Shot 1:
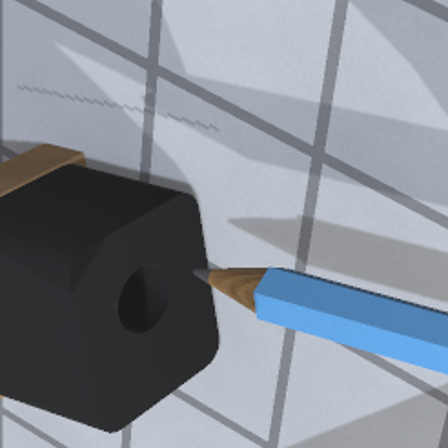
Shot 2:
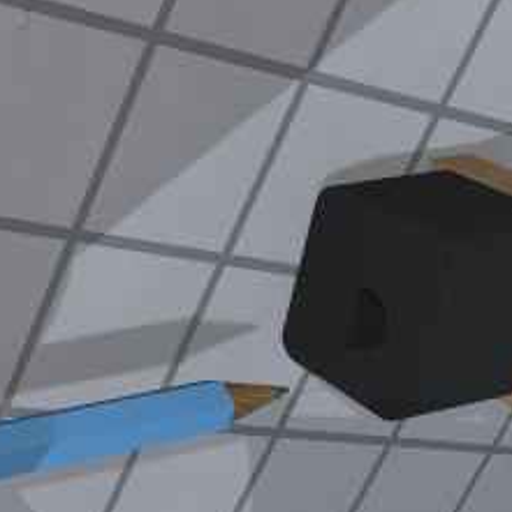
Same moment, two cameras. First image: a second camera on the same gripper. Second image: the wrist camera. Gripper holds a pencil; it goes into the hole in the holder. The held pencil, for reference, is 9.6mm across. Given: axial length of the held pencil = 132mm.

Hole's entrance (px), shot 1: (145, 298)
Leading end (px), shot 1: (195, 271)
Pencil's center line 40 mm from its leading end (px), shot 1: (403, 330)
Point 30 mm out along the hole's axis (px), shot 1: (287, 341)
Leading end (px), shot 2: (287, 389)
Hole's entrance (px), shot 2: (358, 318)
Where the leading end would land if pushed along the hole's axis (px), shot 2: (353, 375)
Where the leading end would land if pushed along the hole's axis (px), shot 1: (124, 251)
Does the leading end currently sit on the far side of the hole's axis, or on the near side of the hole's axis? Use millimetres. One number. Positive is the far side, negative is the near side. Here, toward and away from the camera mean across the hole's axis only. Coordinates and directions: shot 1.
-8.5
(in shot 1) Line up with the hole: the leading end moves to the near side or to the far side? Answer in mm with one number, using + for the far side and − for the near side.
8.5
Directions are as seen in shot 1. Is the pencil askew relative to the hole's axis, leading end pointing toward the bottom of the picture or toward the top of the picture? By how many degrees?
0.0°
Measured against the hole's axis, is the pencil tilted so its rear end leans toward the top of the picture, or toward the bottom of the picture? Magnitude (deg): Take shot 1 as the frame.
0.0°
